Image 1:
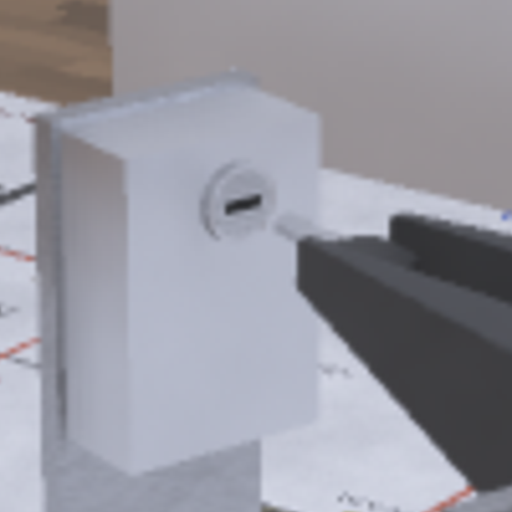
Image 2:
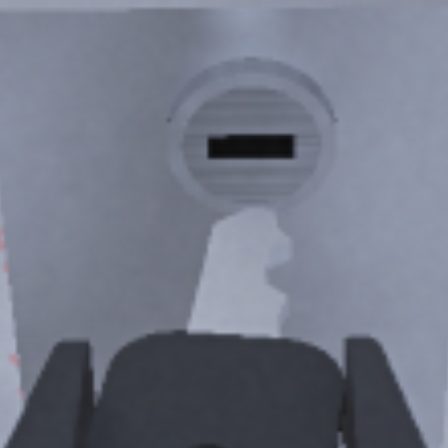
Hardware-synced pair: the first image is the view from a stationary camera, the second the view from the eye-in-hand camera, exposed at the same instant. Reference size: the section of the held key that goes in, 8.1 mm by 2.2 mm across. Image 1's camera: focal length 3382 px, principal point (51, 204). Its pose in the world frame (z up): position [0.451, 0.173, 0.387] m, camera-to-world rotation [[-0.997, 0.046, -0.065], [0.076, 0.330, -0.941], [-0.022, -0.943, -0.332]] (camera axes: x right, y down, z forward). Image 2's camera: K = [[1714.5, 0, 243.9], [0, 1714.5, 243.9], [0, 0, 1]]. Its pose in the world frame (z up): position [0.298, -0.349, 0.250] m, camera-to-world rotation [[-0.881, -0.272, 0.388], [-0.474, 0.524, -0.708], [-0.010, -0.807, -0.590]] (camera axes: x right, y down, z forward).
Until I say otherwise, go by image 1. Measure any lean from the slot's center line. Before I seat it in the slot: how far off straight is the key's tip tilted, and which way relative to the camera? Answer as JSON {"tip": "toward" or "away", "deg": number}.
{"tip": "away", "deg": 6}
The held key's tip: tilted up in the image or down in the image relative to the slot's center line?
Up
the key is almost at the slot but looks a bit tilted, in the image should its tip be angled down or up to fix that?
its tip should be angled down.
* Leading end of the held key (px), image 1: (285, 218)
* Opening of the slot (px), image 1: (242, 204)
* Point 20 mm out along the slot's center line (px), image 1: (301, 231)
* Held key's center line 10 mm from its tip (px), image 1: (309, 233)
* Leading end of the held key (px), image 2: (261, 217)
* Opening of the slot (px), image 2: (251, 146)
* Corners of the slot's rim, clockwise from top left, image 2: (207, 135), (295, 134), (295, 158), (208, 159)
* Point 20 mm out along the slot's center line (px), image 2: (252, 265)
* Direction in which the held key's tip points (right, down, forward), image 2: [0.13, -0.59, 0.80]
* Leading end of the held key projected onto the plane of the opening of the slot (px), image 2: (259, 141)
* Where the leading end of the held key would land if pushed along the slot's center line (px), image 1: (246, 200)
